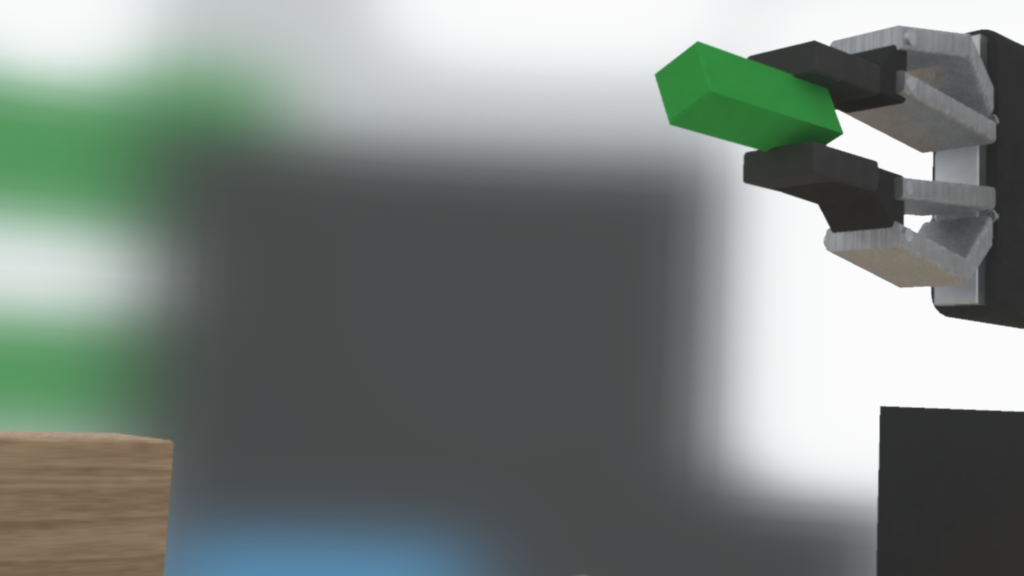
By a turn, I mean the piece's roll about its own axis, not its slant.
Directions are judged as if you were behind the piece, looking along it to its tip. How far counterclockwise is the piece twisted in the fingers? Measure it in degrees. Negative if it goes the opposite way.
-23
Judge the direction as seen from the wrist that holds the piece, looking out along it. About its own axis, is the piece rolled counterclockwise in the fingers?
No
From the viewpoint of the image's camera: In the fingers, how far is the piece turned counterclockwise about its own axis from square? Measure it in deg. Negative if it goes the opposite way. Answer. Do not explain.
23
